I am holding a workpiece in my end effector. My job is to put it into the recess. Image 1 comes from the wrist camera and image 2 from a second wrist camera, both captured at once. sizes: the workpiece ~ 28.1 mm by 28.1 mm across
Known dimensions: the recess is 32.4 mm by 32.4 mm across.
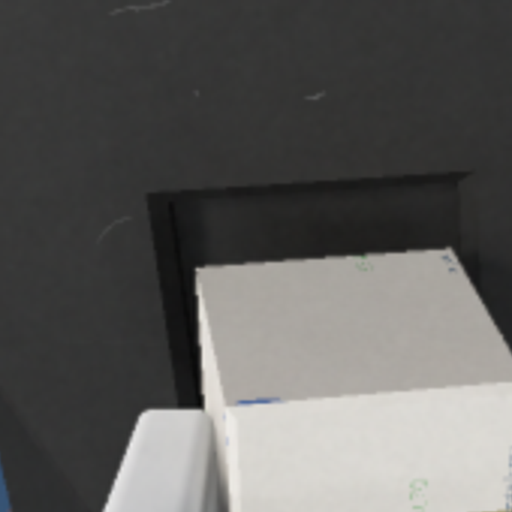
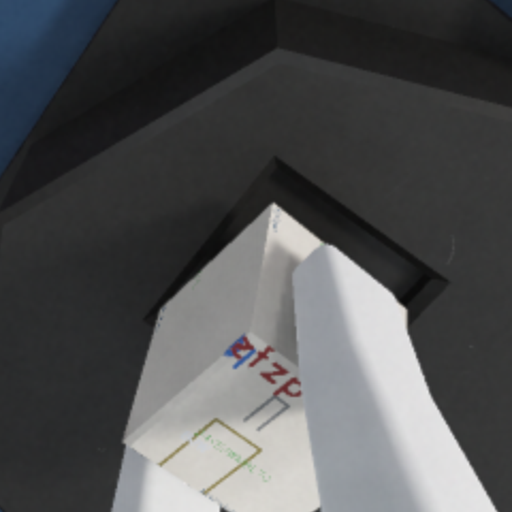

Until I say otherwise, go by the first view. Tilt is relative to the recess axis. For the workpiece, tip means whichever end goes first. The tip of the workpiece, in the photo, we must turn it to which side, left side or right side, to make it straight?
right
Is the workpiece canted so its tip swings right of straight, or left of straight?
Left
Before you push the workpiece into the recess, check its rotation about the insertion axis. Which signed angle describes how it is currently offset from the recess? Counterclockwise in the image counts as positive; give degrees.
-4°
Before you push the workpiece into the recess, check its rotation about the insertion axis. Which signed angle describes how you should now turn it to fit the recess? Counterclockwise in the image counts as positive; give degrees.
+4°
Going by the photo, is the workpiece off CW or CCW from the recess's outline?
It's off 4° CW.
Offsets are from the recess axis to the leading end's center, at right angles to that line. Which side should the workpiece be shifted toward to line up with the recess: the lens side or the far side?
the lens side
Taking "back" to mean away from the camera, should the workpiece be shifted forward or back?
forward
